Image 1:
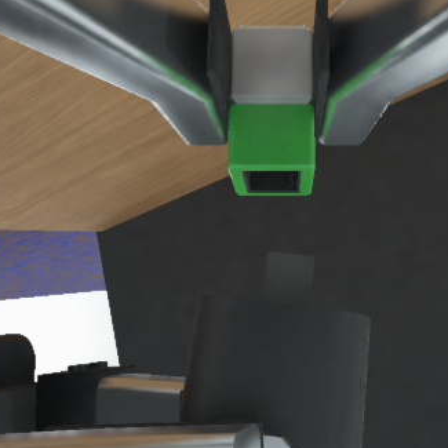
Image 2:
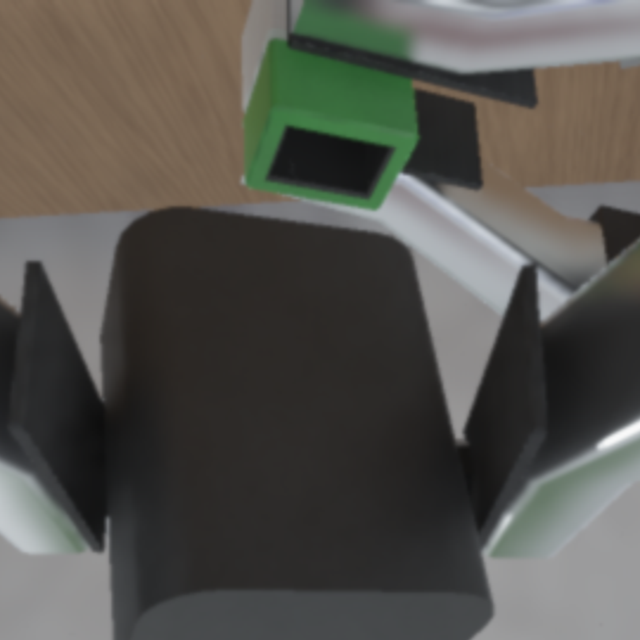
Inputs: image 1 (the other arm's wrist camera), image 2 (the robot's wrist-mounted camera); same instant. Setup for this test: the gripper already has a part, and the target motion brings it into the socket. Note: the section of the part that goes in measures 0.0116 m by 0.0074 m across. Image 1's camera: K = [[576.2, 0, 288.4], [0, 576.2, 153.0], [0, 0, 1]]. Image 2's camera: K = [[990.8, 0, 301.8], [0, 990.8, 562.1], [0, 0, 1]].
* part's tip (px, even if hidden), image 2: [245, 247]
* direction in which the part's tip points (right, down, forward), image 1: [0.12, -0.92, 0.36]
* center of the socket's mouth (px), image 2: [329, 164]
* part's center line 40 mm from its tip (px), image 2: [289, 574]
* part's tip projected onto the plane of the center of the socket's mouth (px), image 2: [244, 167]
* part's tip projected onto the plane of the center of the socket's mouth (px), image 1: [291, 197]

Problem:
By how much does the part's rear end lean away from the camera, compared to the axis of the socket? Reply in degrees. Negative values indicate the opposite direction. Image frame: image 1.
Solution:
-3

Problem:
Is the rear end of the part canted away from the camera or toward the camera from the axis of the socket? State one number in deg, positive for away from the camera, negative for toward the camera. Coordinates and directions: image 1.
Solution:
-3
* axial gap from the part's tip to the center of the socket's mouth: 10.9 mm
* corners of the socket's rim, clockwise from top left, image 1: [244, 172], [298, 172], [296, 192], [250, 192]
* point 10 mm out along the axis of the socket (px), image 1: [271, 246]
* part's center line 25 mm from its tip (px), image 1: [271, 424]

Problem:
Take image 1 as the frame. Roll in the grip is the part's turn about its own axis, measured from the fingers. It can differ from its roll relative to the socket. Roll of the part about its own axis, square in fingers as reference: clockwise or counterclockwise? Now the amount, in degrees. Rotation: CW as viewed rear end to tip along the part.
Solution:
clockwise, 17°

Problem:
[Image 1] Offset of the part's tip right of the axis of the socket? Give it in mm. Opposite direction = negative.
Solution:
3.1

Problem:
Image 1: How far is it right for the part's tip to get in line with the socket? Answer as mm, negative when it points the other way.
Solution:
-3.1

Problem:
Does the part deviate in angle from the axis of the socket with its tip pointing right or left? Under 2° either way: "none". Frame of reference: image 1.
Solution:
right

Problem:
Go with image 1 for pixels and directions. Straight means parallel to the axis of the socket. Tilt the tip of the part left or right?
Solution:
Left
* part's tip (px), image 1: [291, 260]

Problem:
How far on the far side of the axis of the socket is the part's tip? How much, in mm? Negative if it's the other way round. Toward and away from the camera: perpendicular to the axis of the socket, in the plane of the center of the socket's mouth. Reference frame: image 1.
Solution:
9.2

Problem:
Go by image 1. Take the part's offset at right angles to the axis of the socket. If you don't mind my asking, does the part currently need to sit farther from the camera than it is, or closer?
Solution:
closer
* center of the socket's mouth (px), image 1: [272, 182]
